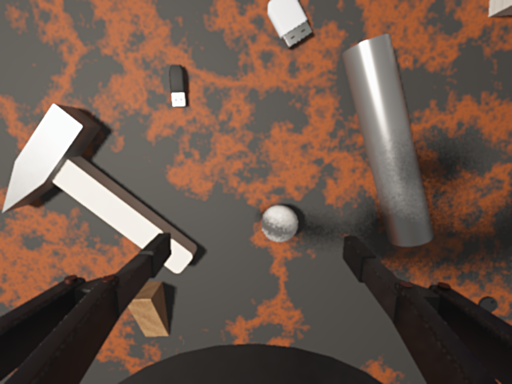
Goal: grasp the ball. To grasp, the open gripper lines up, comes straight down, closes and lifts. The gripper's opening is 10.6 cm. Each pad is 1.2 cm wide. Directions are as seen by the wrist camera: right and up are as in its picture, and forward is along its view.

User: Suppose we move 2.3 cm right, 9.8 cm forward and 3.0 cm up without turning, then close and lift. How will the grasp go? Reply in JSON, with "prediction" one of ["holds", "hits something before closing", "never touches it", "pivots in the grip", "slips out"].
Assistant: {"prediction": "never touches it"}

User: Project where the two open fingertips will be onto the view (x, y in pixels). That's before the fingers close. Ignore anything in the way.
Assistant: [225, 194] and [334, 196]

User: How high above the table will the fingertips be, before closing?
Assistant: 2.5 cm

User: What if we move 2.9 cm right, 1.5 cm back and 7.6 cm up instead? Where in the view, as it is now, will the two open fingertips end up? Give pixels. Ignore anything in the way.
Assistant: [215, 114] and [403, 117]

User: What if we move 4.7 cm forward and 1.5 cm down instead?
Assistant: [189, 251] and [324, 254]
